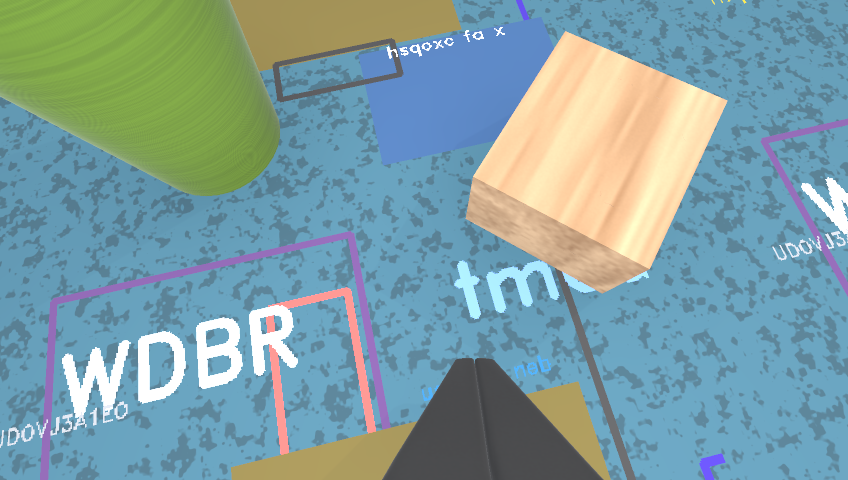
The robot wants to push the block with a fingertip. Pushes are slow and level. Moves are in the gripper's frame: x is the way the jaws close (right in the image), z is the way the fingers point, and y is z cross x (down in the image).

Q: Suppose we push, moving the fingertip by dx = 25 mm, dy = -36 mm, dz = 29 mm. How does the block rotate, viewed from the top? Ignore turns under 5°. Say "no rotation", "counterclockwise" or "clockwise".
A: no rotation
